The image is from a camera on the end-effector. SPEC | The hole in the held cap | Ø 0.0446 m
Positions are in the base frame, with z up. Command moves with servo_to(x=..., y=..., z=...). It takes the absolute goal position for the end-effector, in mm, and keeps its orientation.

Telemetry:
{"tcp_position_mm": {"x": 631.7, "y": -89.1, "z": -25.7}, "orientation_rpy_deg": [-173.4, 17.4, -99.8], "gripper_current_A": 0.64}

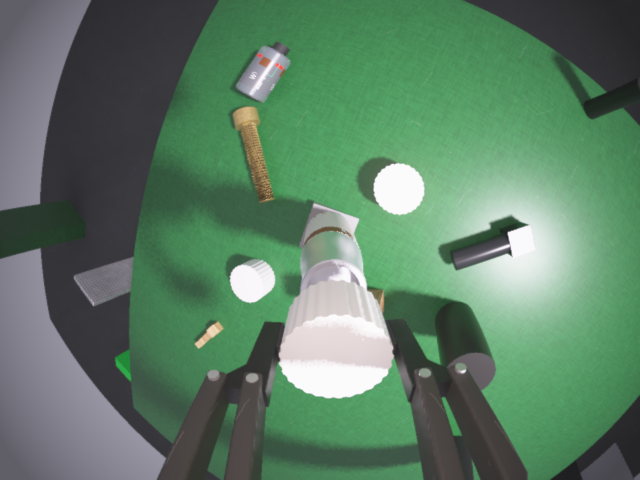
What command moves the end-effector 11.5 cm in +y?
servo_to(x=631.7, y=25.9, z=-25.7)
